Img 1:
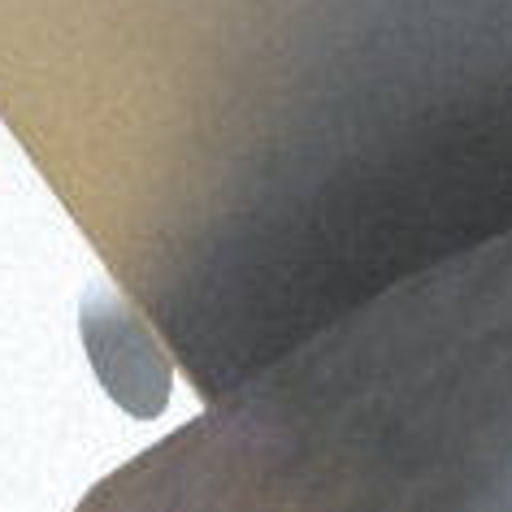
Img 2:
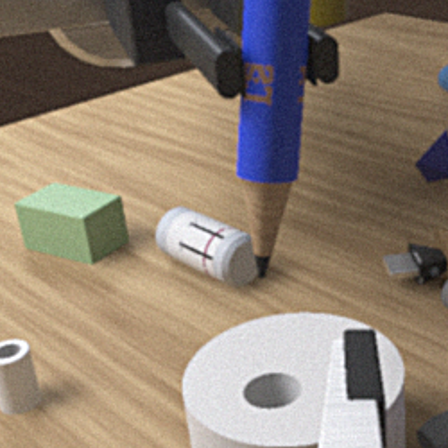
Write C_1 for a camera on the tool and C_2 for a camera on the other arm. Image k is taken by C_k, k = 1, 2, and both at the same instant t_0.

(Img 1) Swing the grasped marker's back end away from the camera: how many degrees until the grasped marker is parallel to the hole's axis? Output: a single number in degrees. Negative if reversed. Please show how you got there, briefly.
If it were straight, the grasped marker would be seen about 71° from end-on
It's seen about 60° from end-on
Its back end leans 71 - 60 = 11° towards the camera, so its leading end points away from the camera
So: +11

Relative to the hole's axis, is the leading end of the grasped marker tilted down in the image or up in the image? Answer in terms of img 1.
Down

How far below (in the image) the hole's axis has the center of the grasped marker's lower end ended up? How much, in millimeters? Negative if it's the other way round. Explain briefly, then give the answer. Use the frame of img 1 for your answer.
Leading end at (432, 200), hole at (126, 344)
Gap along the axis ≈ 36.7 mm
Pushed straight in, it lands at (128, 342)
Its miss has a component of 1.9 px up in the image
Scale that way ≈ 9.62 px/mm
Offset = 1.9 / 9.62 = 0.2 mm
So: -0.2
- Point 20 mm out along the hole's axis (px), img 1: (291, 268)
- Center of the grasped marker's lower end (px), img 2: (261, 278)
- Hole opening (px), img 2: (272, 390)
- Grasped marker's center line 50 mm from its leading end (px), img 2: (272, 85)
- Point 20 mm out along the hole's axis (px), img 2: (266, 330)
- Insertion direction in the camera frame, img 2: [0.05, 0.88, 0.47]
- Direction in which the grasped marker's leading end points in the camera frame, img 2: [-0.08, 0.95, 0.30]
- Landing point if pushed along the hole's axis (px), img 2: (273, 391)
